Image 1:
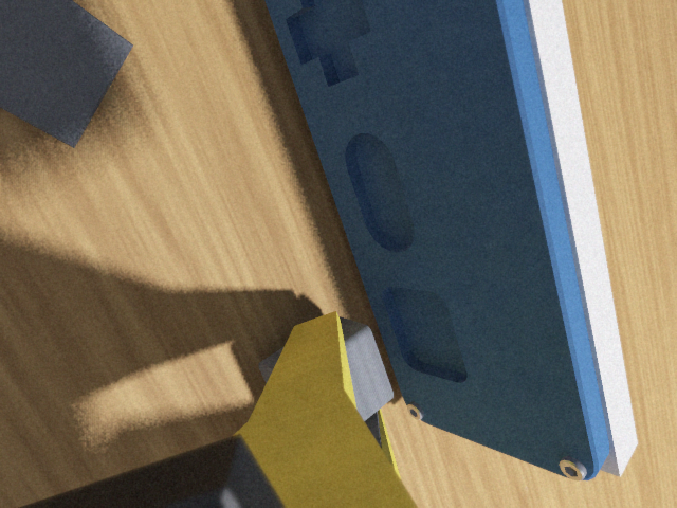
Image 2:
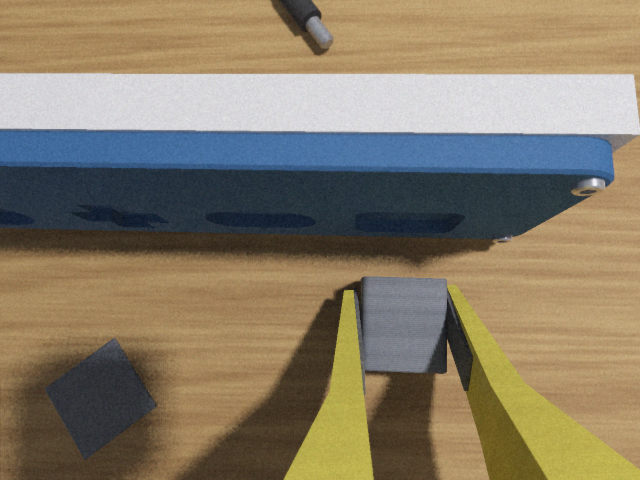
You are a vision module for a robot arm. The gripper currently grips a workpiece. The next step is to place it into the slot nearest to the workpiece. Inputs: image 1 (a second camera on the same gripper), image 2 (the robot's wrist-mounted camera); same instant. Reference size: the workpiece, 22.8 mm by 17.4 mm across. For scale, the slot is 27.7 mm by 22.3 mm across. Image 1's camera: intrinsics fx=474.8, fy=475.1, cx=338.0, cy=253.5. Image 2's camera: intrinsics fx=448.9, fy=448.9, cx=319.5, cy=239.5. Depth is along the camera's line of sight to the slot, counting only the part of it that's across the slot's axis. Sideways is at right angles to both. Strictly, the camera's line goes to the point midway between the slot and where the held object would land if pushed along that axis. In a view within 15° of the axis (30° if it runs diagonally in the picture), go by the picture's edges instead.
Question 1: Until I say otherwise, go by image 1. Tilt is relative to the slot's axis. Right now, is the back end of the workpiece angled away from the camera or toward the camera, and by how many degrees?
Away from the camera, 4 degrees
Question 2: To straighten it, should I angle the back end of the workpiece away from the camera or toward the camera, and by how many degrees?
Toward the camera, 4 degrees
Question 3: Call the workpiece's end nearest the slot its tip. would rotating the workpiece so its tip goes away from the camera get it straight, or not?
yes
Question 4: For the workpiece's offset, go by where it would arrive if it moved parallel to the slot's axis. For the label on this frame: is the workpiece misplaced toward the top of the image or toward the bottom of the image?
Top
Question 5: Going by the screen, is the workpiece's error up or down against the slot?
The error is up on the screen.
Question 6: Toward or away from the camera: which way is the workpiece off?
Away from the camera
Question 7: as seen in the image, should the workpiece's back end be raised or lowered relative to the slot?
it should be lowered.
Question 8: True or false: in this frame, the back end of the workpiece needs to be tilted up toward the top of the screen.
False
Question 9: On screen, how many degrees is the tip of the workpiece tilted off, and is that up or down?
3°, down
